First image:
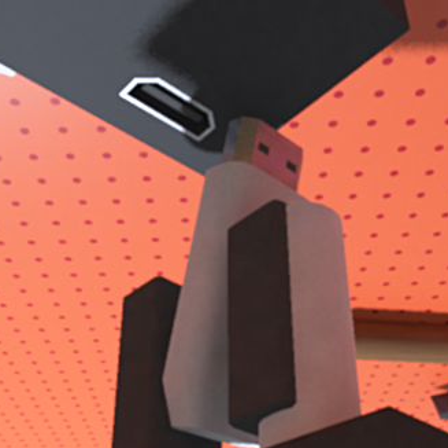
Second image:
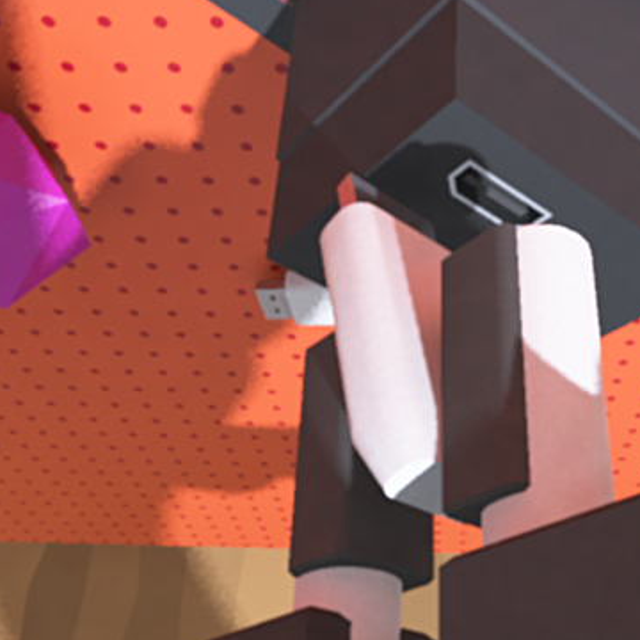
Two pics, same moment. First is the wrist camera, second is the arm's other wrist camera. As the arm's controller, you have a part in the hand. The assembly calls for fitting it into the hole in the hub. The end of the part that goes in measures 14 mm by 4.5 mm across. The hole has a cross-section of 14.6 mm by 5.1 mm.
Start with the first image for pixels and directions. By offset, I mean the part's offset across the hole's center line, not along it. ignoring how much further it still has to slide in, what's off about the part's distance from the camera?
it's too far

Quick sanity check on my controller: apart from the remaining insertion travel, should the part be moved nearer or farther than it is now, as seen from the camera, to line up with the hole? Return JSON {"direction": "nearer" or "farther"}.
{"direction": "nearer"}

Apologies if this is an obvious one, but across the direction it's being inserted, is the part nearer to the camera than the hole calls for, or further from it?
further

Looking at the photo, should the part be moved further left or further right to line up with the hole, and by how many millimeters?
Further left, 15 mm

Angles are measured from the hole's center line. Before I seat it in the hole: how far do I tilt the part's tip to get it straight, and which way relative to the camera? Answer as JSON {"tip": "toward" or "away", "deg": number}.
{"tip": "away", "deg": 13}

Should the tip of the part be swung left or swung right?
It should be swung left.
